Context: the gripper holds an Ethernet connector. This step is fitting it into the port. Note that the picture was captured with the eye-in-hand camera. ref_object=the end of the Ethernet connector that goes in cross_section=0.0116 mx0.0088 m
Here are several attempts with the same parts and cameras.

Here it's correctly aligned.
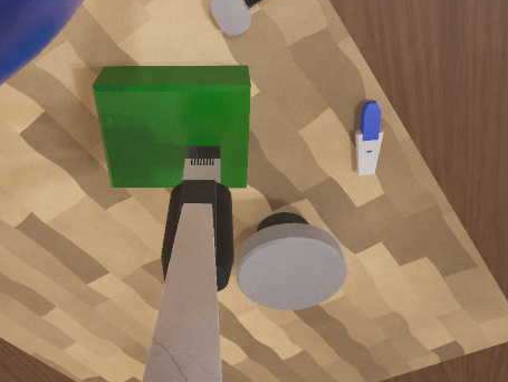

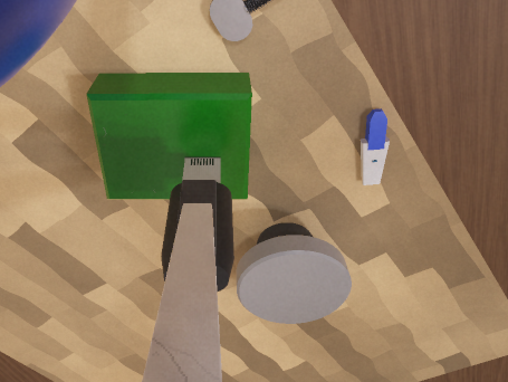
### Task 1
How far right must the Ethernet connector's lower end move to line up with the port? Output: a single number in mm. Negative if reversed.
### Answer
0
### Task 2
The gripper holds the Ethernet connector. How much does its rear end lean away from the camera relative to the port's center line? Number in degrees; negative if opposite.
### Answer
0
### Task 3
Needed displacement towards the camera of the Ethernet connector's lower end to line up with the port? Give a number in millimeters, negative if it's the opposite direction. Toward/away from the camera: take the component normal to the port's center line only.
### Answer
0
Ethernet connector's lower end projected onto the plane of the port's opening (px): [202, 165]
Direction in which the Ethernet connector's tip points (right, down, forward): [0.02, -0.51, 0.86]

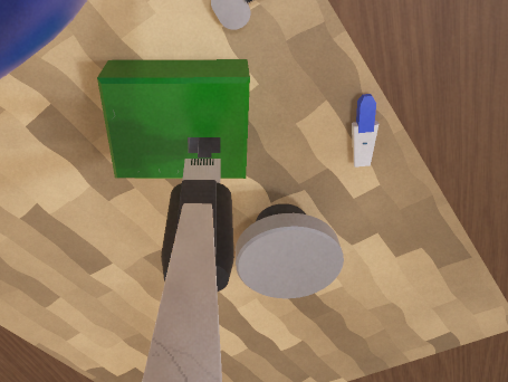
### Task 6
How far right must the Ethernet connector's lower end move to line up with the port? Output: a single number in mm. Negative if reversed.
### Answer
0
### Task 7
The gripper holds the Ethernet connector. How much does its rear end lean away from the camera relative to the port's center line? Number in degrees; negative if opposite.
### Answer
0
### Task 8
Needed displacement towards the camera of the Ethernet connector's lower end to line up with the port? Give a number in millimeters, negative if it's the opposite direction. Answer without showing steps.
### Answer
0
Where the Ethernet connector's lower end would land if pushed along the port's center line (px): [204, 145]
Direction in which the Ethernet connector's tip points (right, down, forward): [0.02, -0.51, 0.86]

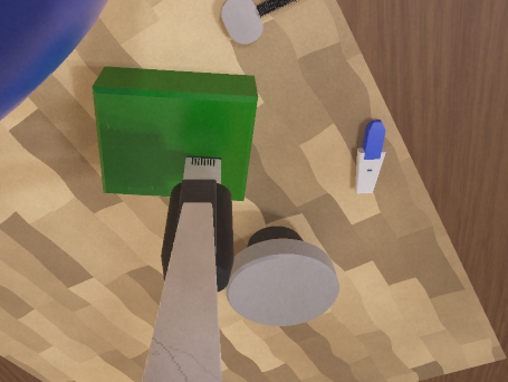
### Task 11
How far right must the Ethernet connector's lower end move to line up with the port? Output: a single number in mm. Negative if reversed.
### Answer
0
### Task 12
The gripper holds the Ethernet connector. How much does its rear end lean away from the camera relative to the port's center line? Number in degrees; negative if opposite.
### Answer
0
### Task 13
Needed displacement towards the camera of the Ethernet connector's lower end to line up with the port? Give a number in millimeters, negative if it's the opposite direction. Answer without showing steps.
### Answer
0
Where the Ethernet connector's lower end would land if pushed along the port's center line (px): [203, 164]
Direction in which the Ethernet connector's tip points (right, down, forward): [0.02, -0.51, 0.86]

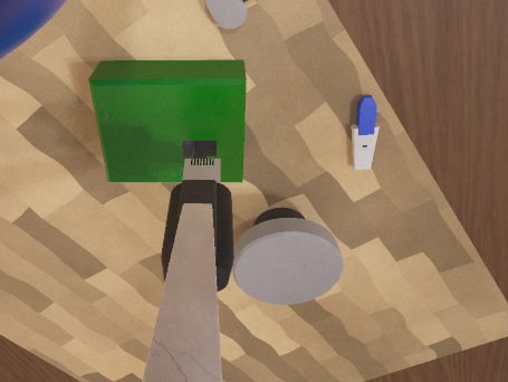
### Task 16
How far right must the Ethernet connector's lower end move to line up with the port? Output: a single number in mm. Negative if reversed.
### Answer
-2
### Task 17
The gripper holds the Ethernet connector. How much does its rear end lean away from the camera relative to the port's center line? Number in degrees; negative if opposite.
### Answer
0
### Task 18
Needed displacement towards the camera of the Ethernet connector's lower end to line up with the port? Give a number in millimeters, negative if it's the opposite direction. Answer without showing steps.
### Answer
+1
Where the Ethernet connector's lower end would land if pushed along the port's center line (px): [203, 152]
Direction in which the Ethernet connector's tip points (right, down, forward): [0.02, -0.51, 0.86]
